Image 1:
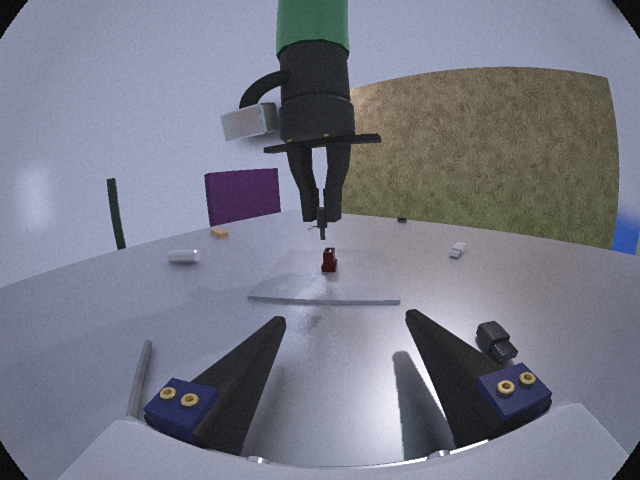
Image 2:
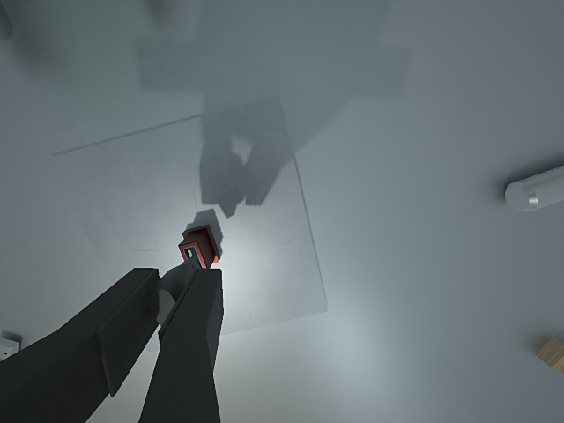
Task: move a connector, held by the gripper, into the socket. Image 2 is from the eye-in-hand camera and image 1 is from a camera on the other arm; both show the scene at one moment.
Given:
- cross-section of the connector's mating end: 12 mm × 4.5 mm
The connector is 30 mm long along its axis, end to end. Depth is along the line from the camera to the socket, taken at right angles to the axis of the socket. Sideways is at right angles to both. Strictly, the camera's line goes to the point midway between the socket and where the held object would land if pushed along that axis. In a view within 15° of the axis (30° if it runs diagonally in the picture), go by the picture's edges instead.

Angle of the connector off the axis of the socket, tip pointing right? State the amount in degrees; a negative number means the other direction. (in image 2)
3
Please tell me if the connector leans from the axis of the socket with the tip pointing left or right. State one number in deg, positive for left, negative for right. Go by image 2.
-3
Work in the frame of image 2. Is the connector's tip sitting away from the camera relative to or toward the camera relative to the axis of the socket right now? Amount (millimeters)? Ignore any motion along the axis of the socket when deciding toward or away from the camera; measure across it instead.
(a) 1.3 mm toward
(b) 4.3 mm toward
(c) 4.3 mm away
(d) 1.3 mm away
b
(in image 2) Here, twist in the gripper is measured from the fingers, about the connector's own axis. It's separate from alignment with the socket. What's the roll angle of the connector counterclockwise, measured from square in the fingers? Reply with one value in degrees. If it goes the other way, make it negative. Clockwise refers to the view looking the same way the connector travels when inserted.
26
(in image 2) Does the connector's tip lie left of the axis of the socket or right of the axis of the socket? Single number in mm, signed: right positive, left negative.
3.6
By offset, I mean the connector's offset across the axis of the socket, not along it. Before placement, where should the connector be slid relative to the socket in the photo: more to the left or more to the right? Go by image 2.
It should be slid more to the left.
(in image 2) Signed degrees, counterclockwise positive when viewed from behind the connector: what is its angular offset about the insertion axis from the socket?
+11
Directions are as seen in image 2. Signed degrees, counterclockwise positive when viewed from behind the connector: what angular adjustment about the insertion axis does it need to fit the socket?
-11
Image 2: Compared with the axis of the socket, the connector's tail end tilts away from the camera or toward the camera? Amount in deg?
Toward, 1°
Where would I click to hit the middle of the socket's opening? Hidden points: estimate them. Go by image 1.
[329, 250]
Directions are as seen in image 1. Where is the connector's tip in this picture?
[322, 238]
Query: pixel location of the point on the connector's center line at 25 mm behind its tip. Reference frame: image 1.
[321, 212]
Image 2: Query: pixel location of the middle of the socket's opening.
[193, 259]
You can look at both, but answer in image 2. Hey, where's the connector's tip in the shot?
[196, 268]
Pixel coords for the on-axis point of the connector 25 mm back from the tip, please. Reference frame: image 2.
[171, 302]
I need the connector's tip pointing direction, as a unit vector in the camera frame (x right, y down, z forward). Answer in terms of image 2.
[0.00, -0.23, 0.97]
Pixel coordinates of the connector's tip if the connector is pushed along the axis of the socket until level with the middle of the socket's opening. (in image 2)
[204, 256]
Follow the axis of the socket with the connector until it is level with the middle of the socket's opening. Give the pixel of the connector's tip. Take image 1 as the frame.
[323, 250]
